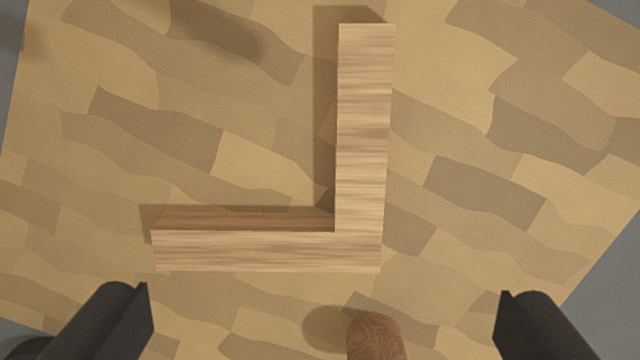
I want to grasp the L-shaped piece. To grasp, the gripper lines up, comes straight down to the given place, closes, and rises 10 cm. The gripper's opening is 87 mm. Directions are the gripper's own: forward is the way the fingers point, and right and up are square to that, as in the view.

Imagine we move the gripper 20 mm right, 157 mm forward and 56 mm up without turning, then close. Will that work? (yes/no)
yes

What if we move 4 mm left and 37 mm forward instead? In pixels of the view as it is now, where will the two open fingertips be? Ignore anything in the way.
(184, 236) and (442, 241)
